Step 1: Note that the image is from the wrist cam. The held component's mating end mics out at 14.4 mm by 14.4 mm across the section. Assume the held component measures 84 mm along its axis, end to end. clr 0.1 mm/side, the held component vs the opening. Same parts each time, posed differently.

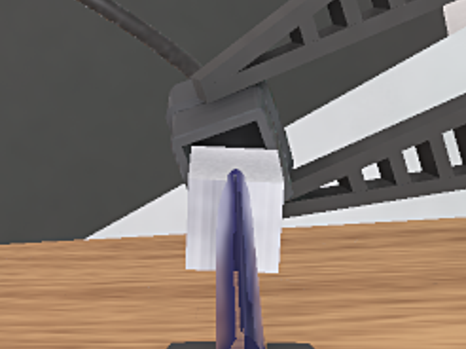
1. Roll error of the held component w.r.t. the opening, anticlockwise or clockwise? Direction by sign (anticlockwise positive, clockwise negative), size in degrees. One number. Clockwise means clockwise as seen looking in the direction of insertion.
-22

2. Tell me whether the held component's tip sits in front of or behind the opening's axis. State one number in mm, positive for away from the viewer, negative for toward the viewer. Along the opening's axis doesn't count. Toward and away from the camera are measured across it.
-1.9

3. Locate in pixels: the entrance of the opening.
(232, 169)

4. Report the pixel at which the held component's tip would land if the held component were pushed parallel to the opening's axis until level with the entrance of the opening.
(230, 159)

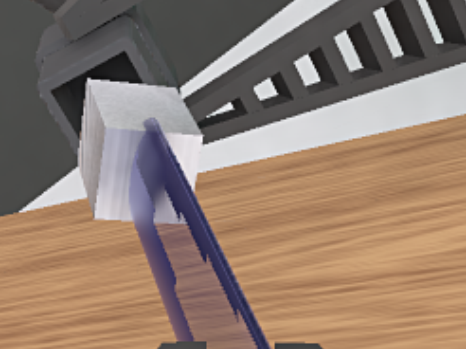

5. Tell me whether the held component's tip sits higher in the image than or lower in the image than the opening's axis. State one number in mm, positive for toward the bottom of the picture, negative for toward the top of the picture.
-0.2

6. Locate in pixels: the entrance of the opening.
(109, 107)

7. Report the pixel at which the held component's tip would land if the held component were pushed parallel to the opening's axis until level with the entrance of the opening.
(124, 105)

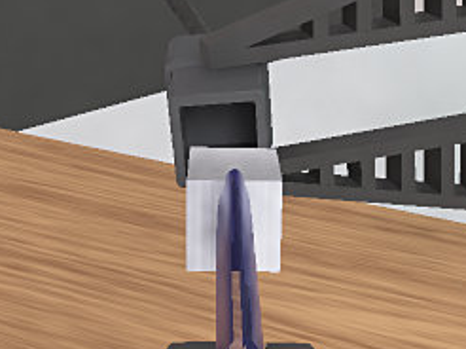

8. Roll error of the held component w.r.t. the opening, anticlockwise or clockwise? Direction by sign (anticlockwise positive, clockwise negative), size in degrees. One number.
-5

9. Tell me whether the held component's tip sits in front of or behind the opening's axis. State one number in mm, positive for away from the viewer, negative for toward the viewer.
-1.2

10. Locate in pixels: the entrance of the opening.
(220, 140)

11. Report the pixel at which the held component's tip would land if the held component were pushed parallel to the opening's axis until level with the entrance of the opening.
(230, 134)
